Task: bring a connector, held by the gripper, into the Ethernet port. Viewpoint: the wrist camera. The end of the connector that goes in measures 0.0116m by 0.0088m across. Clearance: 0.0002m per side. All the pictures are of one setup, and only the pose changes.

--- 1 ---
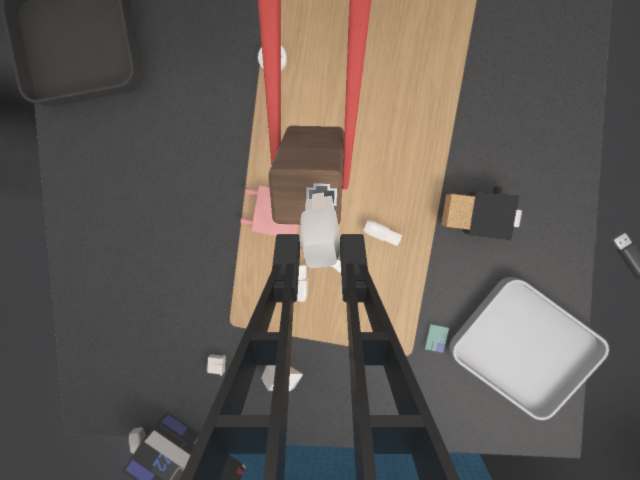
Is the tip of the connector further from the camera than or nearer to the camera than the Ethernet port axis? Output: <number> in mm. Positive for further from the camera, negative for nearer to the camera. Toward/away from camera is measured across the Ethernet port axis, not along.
-1.5
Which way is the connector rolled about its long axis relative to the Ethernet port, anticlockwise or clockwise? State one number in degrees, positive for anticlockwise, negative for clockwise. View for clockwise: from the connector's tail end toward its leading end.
10
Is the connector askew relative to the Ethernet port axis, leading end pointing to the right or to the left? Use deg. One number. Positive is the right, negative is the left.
-4
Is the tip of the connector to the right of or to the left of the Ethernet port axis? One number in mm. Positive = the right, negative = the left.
-0.3

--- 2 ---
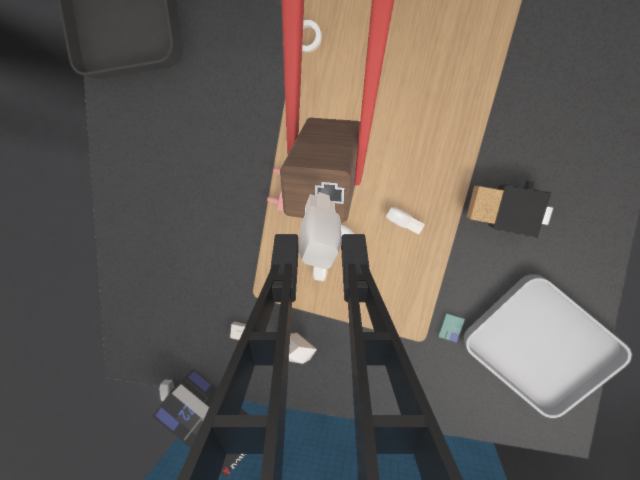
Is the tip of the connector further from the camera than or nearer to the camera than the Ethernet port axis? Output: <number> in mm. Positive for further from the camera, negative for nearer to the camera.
-4.8
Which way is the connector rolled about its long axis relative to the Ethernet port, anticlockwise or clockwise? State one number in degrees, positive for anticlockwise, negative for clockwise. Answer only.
-20
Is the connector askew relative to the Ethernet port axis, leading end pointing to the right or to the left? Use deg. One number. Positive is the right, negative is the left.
-9
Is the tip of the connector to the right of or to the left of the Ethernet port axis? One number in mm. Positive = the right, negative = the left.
-3.0

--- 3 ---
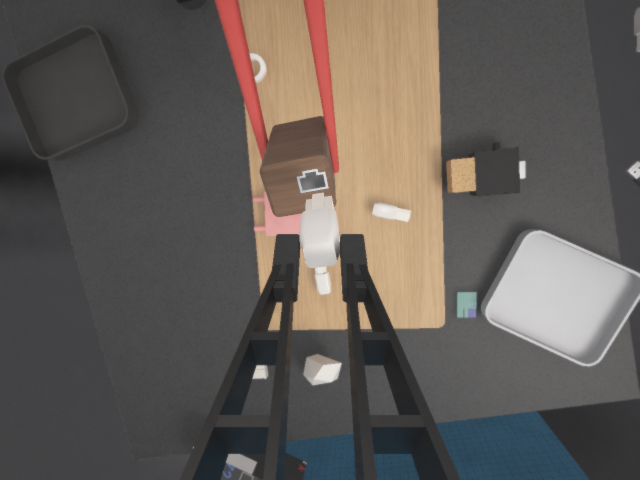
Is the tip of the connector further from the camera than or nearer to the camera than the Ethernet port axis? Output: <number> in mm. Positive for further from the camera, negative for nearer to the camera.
-0.6
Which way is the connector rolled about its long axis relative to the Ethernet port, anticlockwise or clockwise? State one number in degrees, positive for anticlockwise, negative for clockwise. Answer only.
-1
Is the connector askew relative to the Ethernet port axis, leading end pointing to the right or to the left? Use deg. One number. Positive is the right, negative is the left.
0
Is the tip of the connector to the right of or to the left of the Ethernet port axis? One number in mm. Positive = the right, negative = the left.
3.7

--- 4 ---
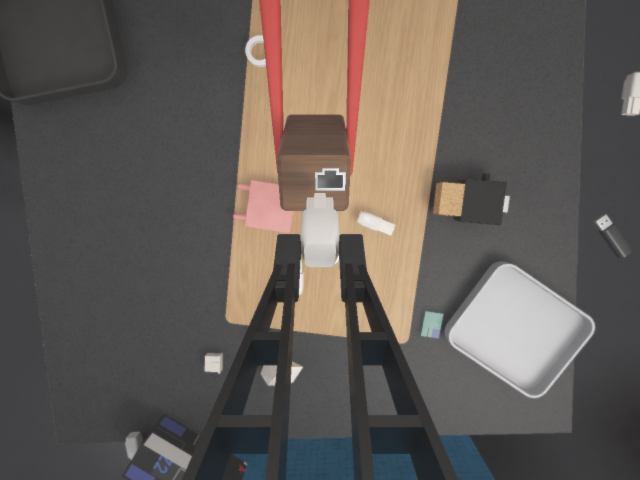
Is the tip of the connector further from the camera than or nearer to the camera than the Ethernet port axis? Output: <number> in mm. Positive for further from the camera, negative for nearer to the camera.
3.4
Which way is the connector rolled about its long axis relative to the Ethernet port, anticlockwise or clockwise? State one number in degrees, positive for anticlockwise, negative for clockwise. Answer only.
0
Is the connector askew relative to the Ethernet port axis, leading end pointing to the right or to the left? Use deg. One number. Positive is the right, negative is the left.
0
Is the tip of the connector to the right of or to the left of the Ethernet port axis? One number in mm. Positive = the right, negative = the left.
-5.0

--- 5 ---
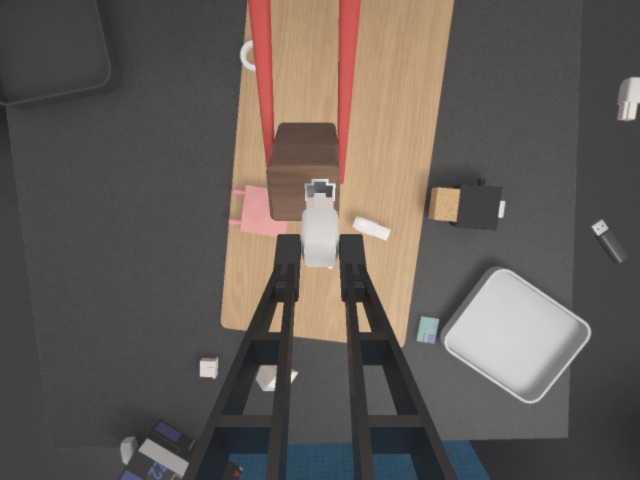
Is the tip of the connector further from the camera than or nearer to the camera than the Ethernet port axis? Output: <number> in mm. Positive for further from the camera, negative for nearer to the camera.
0.0
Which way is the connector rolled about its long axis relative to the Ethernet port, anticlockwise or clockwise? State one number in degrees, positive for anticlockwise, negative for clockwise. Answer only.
0
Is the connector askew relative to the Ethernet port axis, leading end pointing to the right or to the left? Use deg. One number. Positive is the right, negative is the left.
0
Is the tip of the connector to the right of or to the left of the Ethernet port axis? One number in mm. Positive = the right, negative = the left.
0.0

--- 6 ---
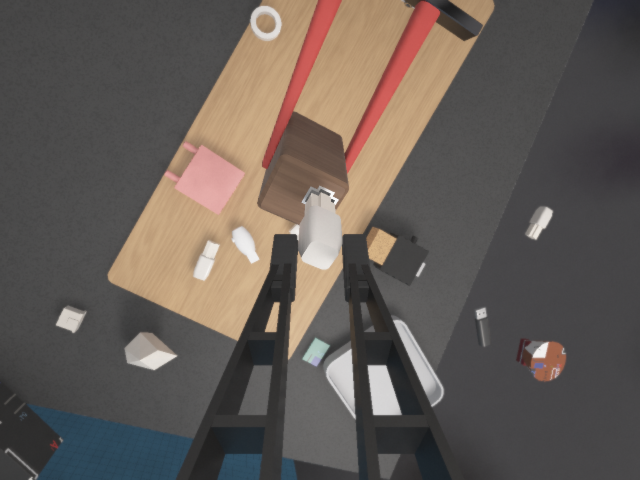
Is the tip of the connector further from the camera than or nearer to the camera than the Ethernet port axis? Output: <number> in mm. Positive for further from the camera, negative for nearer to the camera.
0.0
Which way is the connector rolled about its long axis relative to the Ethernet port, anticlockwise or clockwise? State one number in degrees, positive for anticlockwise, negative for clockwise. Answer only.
0
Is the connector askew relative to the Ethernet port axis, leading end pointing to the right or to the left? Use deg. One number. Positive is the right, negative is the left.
0
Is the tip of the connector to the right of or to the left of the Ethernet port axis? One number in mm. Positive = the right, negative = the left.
0.0

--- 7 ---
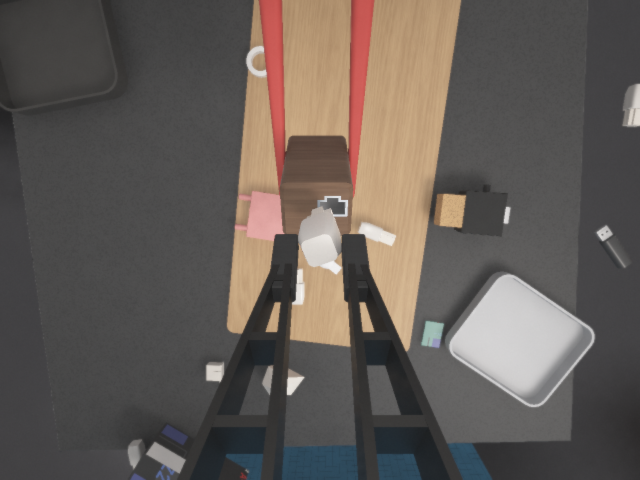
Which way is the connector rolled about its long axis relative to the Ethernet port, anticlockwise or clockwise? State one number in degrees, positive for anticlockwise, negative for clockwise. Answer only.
21
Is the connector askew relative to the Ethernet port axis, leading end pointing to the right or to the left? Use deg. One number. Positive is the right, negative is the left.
1
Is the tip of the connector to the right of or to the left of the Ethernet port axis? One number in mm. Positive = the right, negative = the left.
-5.4
